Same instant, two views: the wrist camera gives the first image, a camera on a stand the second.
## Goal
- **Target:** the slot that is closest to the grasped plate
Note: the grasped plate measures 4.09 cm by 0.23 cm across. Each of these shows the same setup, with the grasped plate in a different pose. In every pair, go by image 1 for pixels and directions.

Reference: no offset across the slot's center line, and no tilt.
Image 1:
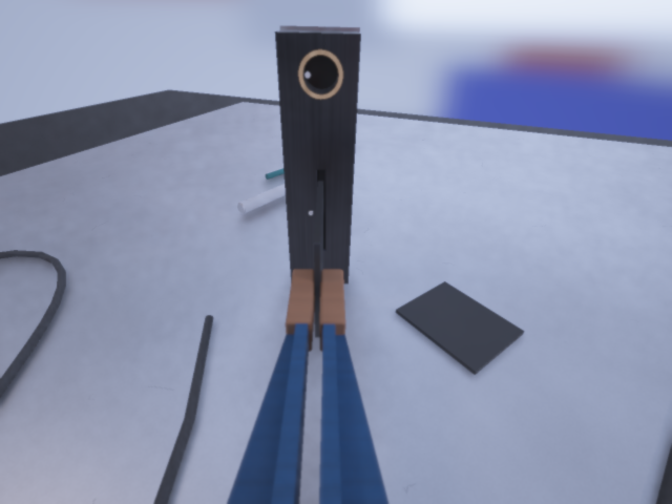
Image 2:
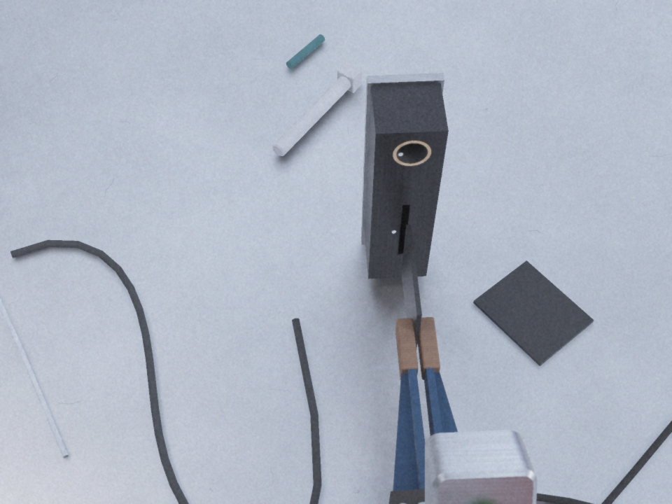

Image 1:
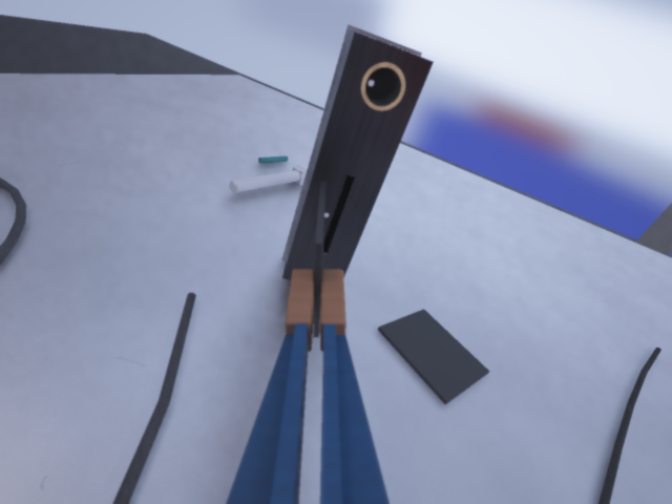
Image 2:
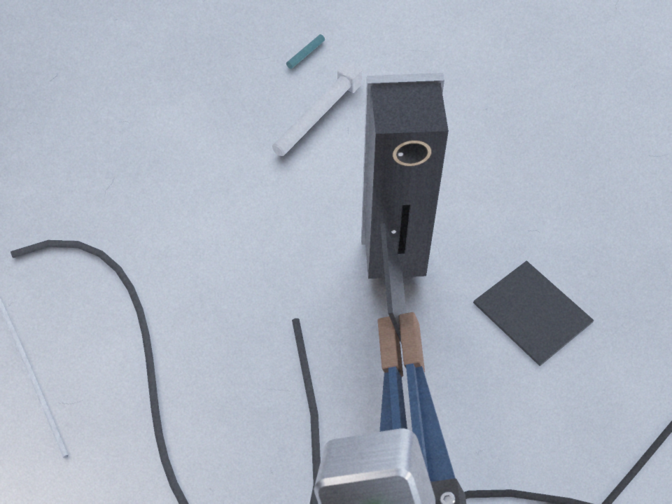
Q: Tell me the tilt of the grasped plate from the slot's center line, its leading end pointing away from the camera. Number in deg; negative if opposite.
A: 0

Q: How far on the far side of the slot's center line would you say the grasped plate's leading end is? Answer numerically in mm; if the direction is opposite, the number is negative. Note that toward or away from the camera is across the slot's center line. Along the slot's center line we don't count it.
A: -0.9

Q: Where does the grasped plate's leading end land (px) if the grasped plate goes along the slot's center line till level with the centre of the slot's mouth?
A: x=322, y=215

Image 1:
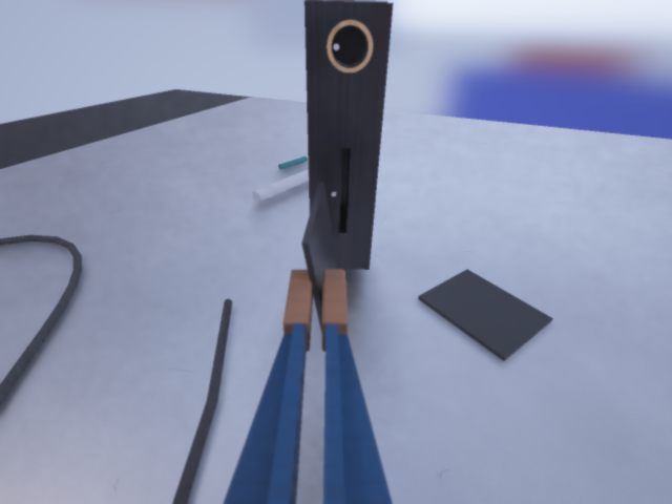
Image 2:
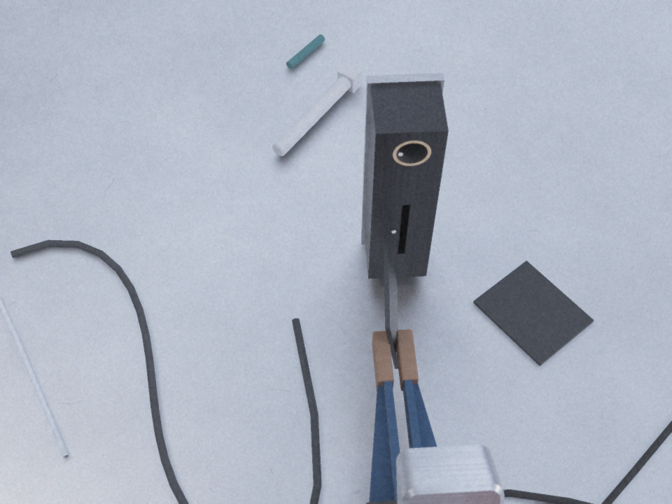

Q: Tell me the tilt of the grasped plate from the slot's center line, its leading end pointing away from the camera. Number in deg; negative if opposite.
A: 0

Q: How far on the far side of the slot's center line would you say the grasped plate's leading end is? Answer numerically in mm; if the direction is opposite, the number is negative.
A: 9.4

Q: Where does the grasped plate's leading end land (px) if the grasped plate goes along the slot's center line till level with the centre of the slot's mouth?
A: x=328, y=212

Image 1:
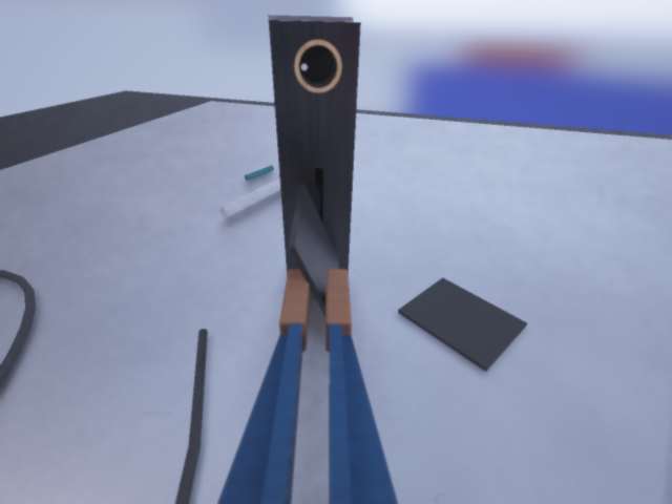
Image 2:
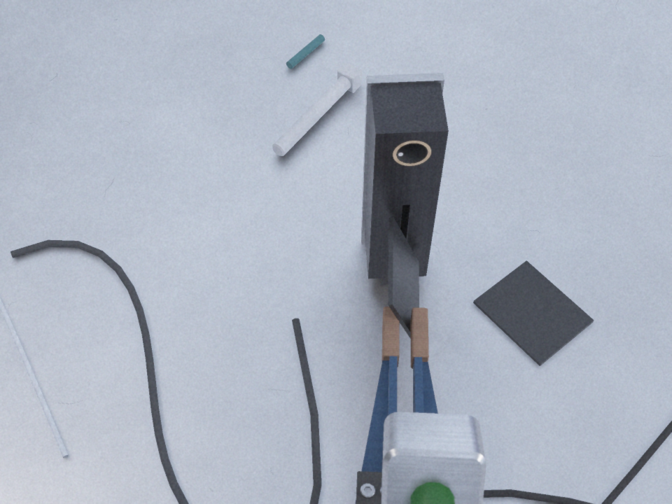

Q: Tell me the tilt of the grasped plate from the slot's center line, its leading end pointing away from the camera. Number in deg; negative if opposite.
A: 1

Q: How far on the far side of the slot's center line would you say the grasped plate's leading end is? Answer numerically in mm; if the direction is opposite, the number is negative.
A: 3.5

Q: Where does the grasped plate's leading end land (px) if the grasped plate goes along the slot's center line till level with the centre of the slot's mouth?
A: x=319, y=220
